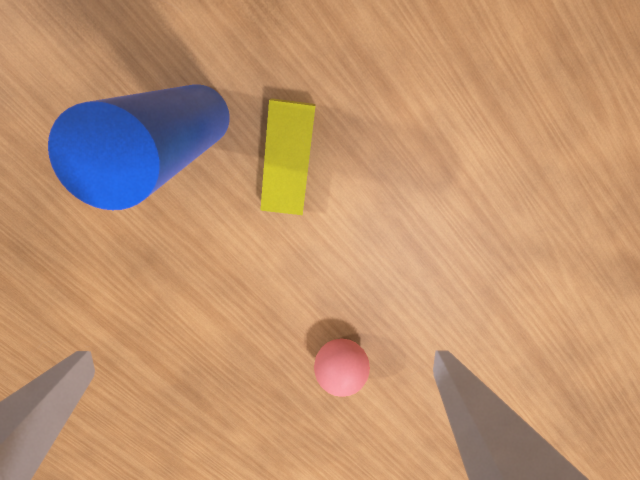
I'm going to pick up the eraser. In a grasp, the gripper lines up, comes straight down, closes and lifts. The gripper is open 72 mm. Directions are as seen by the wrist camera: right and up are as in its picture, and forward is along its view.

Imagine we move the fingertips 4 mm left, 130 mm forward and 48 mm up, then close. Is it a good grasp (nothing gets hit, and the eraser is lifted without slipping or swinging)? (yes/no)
yes
